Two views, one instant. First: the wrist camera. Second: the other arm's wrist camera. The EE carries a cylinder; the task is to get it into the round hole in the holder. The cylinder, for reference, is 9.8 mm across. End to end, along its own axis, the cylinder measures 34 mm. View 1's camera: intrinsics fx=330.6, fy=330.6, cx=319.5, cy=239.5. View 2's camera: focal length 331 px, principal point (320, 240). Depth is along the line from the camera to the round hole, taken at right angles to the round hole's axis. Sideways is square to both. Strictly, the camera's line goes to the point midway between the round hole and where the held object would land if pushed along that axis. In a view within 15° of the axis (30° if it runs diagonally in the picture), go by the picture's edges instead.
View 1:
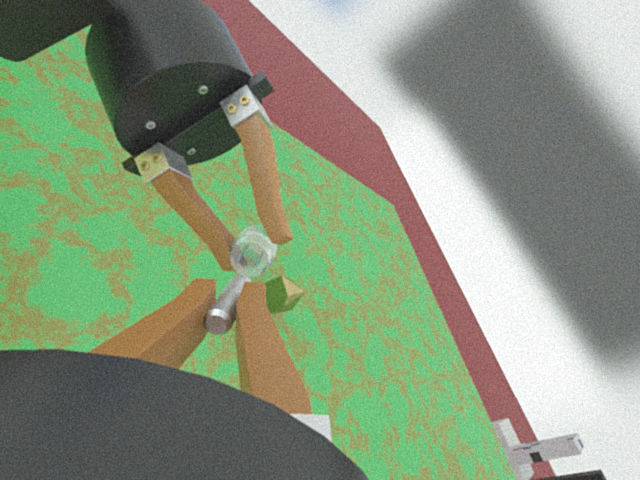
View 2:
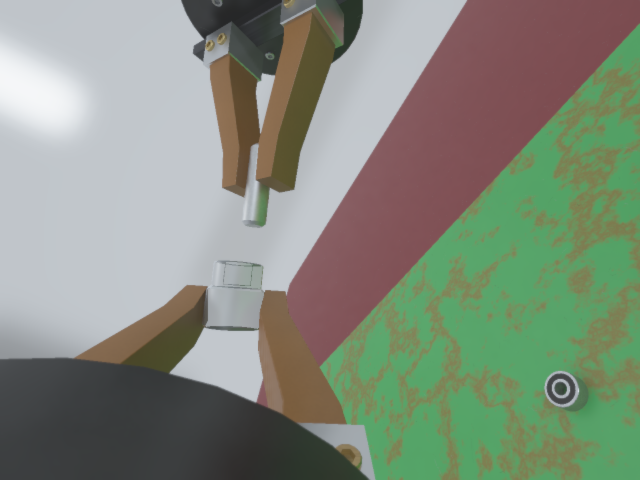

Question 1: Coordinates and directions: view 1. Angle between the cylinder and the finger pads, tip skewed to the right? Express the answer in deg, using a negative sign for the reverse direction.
5

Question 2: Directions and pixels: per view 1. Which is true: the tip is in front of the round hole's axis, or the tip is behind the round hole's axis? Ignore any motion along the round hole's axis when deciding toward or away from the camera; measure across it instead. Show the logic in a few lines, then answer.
View 1: tip at (241, 283), round hole at (249, 259)
View 2: tip at (253, 226), round hole at (239, 263)
Let g be the gap along the axis, d the offset away from view 1's camera, and s the offset to the right in view 1
s ≈ 1.7 mm
In view 1 it looks 10.8 mm out along the axis: 0.39 g + 0.92 d - 0.01 s = 10.8
In view 2 it looks 15.7 mm out along the axis: 1.0 g - 0.04 d - 0.09 s = 15.7
Solving: g = 16.1 mm, d = 5.0 mm
So: Behind

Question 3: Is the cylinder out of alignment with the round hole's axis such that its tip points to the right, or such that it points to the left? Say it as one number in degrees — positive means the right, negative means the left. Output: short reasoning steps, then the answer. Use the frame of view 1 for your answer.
Tip at (241, 283)
30 mm back along its center line: (219, 318)
If it were straight, that would be at (223, 320)
The difference has a component of 4.1 px to the left
At about 2.96 px/mm, that's 4.1 / 2.96 = 1.4 mm
Its rear end leans asin(1.4 / 30) = 3° that way, so its tip points to the right
So: 3
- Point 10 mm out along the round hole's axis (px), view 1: (245, 267)
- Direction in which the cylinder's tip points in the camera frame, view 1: [0.02, -0.27, 0.96]
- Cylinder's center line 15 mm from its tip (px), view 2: (257, 190)
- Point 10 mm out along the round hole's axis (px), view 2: (241, 238)
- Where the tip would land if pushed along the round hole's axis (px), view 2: (249, 265)
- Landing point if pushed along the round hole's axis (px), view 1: (248, 269)
